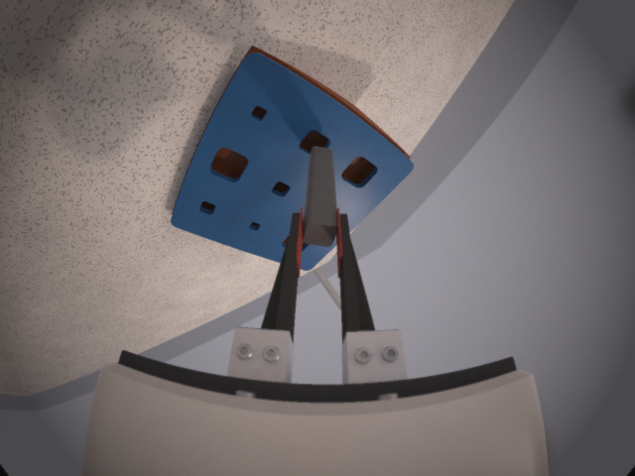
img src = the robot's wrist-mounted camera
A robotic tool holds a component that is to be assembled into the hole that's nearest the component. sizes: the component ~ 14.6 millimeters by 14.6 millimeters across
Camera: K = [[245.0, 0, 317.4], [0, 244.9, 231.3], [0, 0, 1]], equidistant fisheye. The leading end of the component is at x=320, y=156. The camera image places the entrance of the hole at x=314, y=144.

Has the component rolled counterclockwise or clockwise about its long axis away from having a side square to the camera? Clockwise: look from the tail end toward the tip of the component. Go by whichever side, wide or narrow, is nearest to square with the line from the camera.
clockwise
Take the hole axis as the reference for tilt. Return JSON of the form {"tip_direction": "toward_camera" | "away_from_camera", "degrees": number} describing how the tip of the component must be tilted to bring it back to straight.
{"tip_direction": "toward_camera", "degrees": 4}
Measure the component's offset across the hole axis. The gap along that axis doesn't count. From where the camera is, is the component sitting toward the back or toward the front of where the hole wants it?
back
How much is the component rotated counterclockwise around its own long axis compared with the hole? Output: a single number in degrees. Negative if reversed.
+25
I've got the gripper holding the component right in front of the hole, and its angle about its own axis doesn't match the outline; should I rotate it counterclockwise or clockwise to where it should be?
Rotate it 25° clockwise.
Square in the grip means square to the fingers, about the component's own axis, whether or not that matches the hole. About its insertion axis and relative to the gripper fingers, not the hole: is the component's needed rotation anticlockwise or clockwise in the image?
anticlockwise
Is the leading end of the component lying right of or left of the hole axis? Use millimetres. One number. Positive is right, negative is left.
+1
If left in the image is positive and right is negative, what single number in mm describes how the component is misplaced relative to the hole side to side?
-1 mm
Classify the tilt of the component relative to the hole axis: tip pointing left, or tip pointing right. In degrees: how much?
right, 9 degrees
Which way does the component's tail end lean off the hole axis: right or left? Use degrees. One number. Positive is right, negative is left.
-9
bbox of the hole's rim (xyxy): [297, 128, 331, 159]
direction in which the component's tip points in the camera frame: [0.02, -0.71, 0.71]
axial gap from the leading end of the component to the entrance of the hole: 12 mm
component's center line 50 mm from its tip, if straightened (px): x=336, y=199
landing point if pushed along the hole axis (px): x=318, y=149
